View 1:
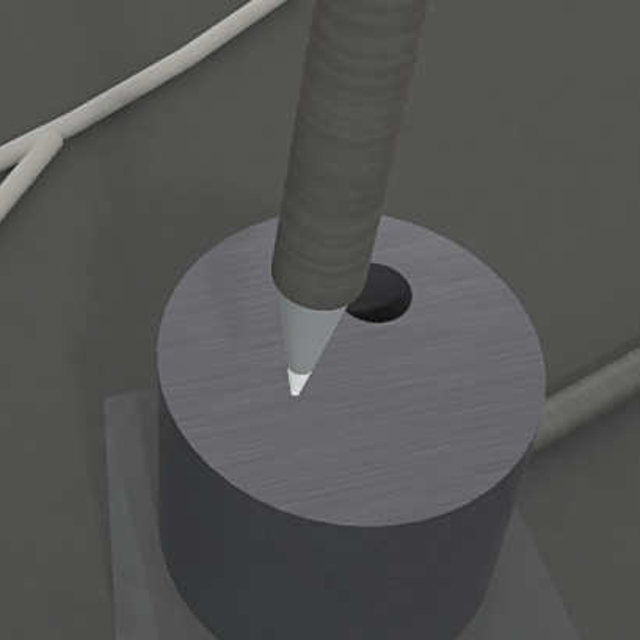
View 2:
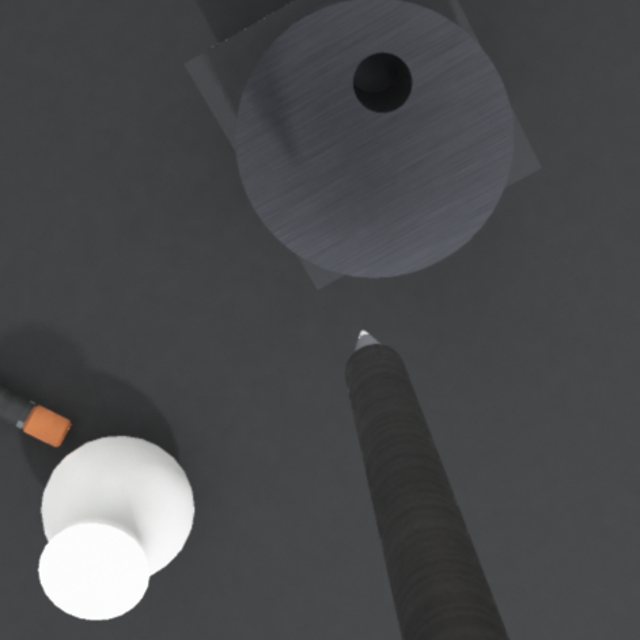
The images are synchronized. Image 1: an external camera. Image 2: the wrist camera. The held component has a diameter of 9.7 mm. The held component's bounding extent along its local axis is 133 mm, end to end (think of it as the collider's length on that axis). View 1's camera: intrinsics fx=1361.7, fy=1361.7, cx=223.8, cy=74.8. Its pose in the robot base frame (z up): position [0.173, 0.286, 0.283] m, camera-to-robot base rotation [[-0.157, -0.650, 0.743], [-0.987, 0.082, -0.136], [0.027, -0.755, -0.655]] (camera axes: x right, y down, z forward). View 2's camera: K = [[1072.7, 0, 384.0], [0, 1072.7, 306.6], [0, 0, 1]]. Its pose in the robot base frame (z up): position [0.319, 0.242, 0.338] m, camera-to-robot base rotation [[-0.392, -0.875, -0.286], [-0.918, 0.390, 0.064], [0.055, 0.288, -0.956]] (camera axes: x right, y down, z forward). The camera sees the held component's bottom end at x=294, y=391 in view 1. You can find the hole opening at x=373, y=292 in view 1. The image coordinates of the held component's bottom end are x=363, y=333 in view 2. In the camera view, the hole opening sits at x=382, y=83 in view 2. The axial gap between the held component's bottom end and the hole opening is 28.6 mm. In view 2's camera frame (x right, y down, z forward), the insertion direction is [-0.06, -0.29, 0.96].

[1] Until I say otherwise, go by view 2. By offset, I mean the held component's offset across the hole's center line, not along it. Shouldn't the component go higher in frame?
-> Yes
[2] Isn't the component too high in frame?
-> No
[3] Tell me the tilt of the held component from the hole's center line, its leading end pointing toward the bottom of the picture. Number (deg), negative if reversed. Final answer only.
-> 0.1
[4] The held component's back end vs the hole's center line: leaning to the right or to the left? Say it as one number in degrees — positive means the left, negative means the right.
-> -3.2
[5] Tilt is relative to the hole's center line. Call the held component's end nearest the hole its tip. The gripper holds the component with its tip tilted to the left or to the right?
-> The tip is tilted to the left.
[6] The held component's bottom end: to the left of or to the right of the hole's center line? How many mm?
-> left, 5 mm
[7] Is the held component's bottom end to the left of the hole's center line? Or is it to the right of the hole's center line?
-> left
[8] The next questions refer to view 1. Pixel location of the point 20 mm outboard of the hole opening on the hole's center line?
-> x=387, y=197
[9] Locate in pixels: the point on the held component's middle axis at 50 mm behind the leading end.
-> x=361, y=52
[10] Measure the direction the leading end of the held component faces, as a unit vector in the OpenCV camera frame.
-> [-0.08, 0.74, 0.66]
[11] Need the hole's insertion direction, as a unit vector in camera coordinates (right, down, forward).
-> [-0.03, 0.76, 0.66]
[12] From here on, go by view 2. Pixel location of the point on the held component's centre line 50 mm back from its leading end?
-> x=397, y=449
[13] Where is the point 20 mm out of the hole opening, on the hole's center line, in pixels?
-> x=388, y=93
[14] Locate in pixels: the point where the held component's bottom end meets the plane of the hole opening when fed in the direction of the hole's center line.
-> x=358, y=289
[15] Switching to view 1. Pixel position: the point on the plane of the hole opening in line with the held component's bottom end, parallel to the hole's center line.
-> x=280, y=529
